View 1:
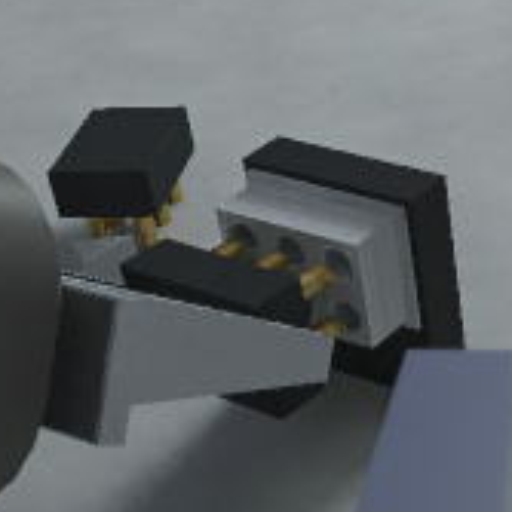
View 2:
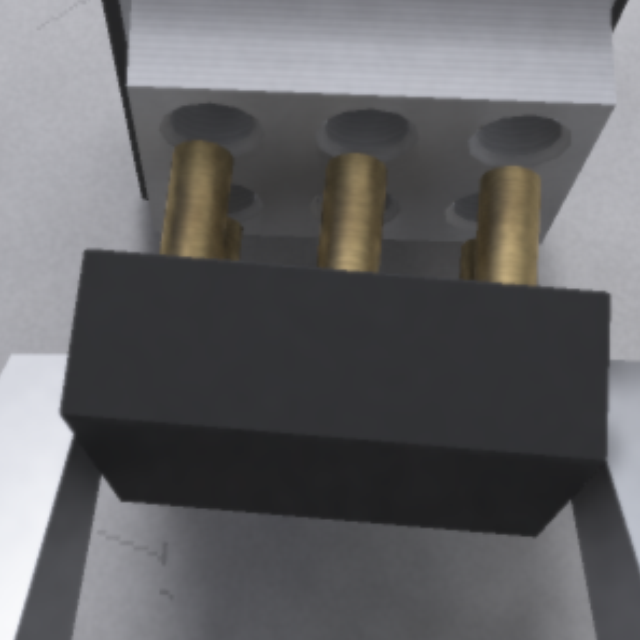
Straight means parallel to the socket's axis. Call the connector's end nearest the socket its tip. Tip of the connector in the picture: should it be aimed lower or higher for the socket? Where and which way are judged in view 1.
higher
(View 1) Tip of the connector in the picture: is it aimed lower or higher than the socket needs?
lower
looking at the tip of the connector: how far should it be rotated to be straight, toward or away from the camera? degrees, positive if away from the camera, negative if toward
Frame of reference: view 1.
+3.5°
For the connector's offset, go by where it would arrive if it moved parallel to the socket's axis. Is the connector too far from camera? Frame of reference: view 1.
Yes
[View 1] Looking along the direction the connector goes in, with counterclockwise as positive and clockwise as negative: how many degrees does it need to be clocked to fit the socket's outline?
-2.7°
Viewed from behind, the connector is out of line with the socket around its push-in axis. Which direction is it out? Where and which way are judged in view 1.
Counterclockwise
